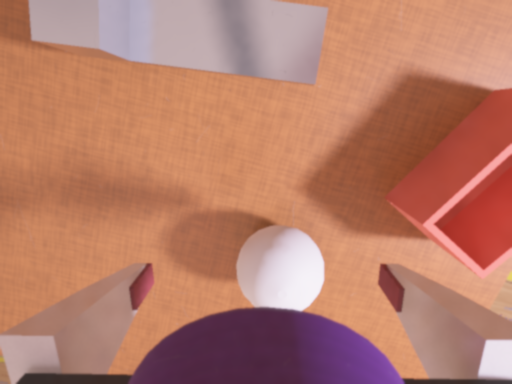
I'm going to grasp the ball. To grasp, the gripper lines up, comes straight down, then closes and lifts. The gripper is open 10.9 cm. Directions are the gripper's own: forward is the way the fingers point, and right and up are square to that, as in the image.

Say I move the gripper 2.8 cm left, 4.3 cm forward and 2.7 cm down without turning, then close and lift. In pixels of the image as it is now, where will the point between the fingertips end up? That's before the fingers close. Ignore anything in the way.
(222, 275)

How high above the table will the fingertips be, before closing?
3.9 cm

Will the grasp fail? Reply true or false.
true

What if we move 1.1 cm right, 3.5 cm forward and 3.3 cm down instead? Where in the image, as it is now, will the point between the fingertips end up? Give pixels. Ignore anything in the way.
(282, 290)

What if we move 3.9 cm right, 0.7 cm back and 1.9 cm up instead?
(353, 243)

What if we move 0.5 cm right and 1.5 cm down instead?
(275, 300)

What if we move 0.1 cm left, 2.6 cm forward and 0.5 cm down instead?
(262, 257)
